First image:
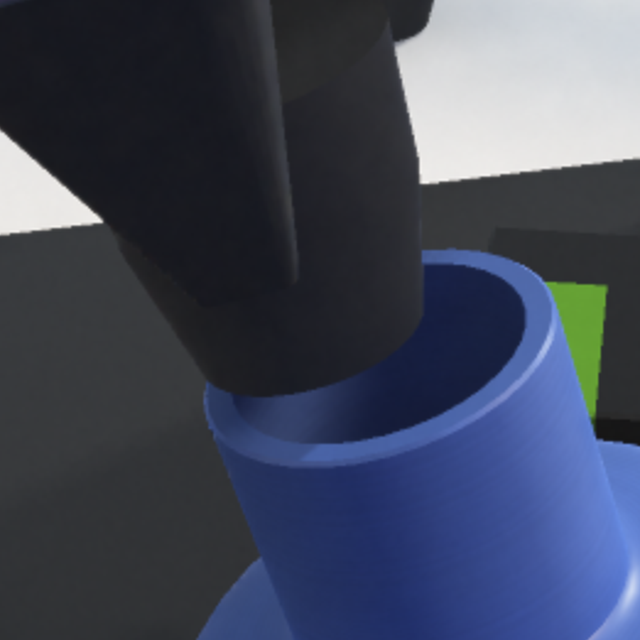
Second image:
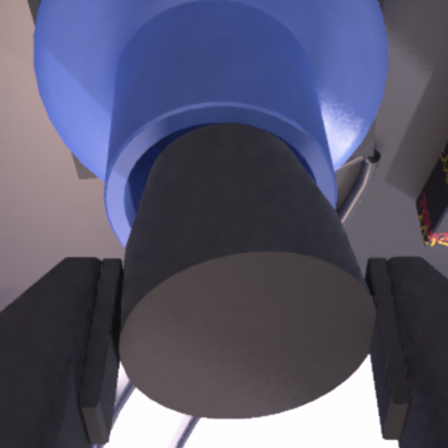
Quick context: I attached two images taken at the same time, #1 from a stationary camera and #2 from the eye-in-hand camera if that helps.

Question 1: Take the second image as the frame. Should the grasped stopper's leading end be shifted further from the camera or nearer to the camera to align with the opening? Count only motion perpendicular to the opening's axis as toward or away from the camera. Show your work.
The second image: leading end at (225, 189), opening at (222, 205)
The first image: leading end at (311, 333), opening at (377, 350)
Let g be the gap along the axis, d the offset away from the second image's camera, and s the offset to the right in the second image
s ≈ 0.5 mm
In the second image it looks -2.3 mm out along the axis: 0.63 g + 0.77 d = -2.3
In the first image it looks 3.4 mm out along the axis: 0.85 g - 0.09 d + 0.51 s = 3.4
Solving: g = 3.1 mm, d = -5.5 mm
Answer: further
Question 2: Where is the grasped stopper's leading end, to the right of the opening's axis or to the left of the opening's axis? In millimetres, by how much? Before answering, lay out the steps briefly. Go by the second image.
Leading end at (225, 189), opening at (222, 205)
Gap along the axis ≈ 3.1 mm
Pushed straight in, it lands at (224, 175)
Its miss has a component of 3.8 px to the right
Scale that way ≈ 6.98 px/mm
Offset = 3.8 / 6.98 = 0.5 mm
Answer: right, 0.5 mm
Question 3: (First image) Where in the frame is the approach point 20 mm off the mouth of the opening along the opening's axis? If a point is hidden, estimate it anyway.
(314, 167)
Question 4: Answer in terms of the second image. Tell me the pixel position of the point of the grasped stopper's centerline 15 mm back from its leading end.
(237, 265)
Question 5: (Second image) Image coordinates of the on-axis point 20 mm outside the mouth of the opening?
(228, 305)
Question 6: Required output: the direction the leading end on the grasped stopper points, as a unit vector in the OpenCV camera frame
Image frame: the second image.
[-0.16, -0.75, 0.64]
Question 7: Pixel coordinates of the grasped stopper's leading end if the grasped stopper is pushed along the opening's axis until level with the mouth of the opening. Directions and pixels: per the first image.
(321, 360)
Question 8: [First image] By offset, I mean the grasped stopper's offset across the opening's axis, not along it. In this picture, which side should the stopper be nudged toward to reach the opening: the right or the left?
It should be nudged toward the right.
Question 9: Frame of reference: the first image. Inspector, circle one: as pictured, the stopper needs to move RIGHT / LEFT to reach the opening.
Right
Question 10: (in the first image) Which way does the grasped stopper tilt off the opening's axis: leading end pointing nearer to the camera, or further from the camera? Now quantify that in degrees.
nearer, 3°
